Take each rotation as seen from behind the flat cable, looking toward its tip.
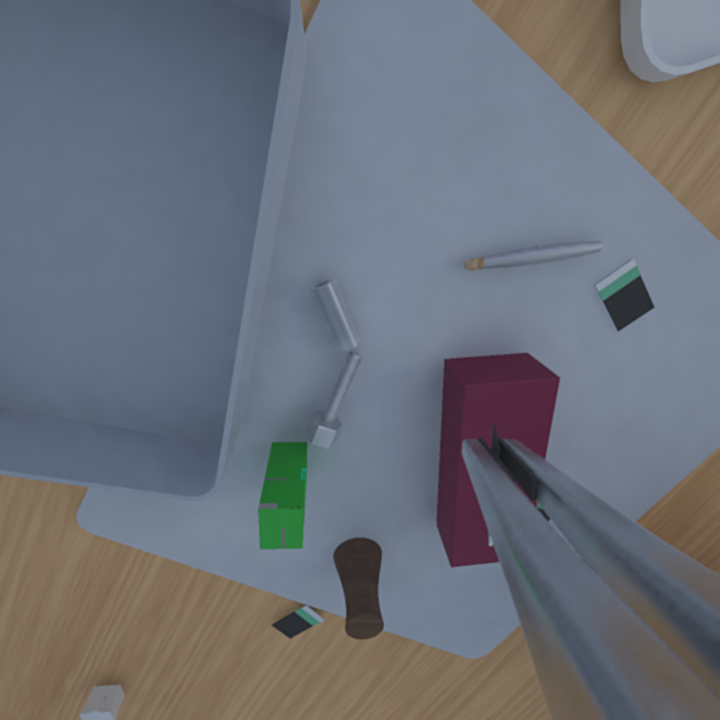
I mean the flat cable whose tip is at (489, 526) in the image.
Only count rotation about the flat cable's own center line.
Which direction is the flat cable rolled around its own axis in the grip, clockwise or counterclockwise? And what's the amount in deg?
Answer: Clockwise, 16°
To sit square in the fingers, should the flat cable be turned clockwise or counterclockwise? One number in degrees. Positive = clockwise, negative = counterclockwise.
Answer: -16
